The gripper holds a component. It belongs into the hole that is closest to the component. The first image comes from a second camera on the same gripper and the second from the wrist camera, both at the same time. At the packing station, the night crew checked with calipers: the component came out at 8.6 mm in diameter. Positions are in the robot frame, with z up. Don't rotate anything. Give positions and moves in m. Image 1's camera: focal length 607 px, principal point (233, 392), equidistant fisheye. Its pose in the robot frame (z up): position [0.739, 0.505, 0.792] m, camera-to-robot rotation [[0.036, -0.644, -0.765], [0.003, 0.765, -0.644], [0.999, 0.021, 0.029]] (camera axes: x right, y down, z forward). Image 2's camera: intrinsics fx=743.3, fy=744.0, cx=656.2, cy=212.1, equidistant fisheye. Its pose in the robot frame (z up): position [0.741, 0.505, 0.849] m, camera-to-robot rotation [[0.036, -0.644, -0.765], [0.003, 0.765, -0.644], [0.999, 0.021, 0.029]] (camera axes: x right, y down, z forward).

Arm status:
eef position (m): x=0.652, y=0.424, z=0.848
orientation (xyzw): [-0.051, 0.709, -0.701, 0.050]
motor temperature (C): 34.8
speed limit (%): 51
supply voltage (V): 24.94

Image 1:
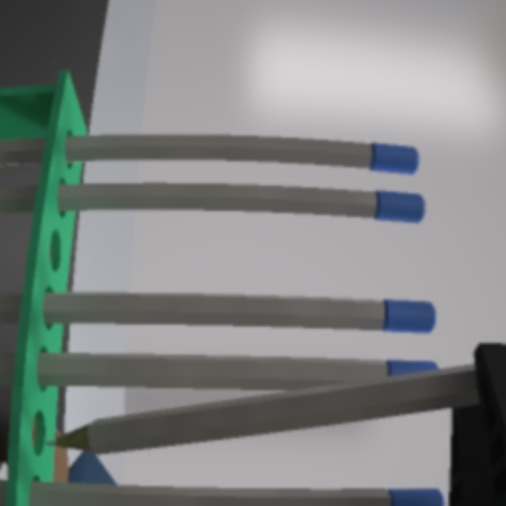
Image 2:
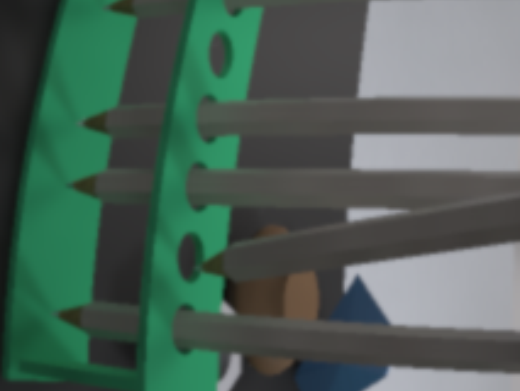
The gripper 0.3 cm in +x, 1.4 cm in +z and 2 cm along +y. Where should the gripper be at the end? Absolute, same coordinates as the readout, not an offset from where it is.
x=0.655, y=0.444, z=0.862

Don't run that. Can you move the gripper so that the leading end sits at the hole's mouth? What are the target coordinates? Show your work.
Now at x=0.652, y=0.424, z=0.848
Move by x=0.000, y=-0.003, z=-0.002
x: 0.652 + 0.000 = 0.652
y: 0.424 - 0.003 = 0.421
z: 0.848 - 0.002 = 0.846
Answer: x=0.652, y=0.421, z=0.846
